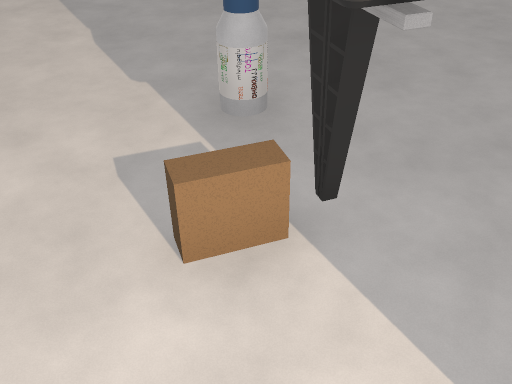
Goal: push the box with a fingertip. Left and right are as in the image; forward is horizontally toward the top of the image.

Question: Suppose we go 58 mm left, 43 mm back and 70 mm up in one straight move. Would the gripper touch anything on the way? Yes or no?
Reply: Yes
